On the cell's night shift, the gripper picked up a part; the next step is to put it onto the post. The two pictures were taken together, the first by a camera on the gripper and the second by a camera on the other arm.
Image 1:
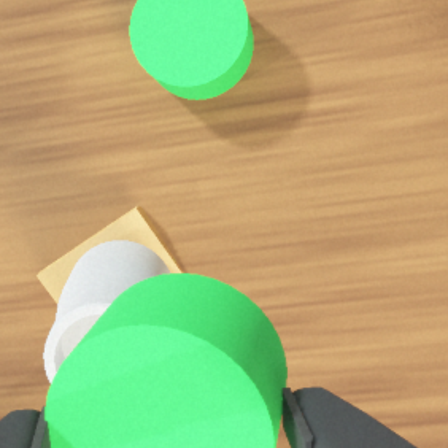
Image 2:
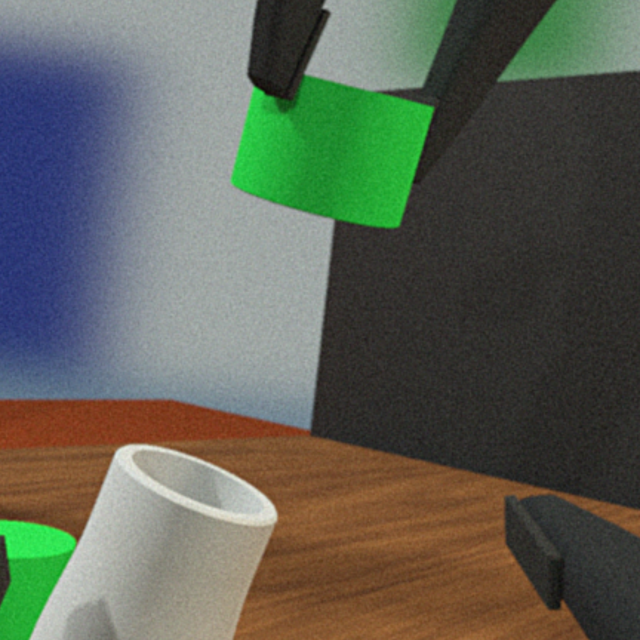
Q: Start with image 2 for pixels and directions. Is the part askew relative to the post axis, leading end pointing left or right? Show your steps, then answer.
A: Leading end at [314, 203]
20 mm back along its center line: [338, 115]
If it were straight, that would be at [348, 119]
The difference has a component of 10.7 px left
At about 4.55 px/mm, that's 10.7 / 4.55 = 2.4 mm
Its rear end leans asin(2.4 / 20) = 7° that way, so its leading end points right
So: right
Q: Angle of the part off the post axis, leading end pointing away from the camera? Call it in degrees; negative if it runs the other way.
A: 10
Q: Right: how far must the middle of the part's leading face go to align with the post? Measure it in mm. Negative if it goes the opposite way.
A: -0.8
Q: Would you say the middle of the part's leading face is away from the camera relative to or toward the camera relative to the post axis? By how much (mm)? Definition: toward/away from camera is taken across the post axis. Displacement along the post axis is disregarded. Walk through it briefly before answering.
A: Image 2: leading end at [314, 203], post at [198, 480]
Image 1: leading end at [187, 366], post at [103, 361]
Let g be the gap along the axis, d the offset away from image 2's camera, and s the offset to the right in image 2
s ≈ 0.8 mm
In image 2 it looks 66.1 mm out along the axis: 0.97 g + 0.26 d = 66.1
In image 1 it looks -3.1 mm out along the axis: 0.4 g - 0.81 d + 0.42 s = -3.1
Solving: g = 59.2 mm, d = 33.5 mm
So: away, 33.5 mm
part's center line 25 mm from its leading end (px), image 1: [157, 430]
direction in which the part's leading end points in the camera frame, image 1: [0.26, -0.25, 0.93]
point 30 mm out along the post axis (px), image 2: [255, 337]
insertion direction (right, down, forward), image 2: [-0.37, 0.93, 0.08]
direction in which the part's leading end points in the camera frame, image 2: [-0.24, 0.94, 0.23]
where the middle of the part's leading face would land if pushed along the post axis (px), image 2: [216, 446]
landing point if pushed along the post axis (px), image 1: [187, 278]
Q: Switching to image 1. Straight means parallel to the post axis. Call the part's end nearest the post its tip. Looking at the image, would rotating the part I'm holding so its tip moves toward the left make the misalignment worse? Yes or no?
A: No
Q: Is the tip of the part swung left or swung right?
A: It's swung right.
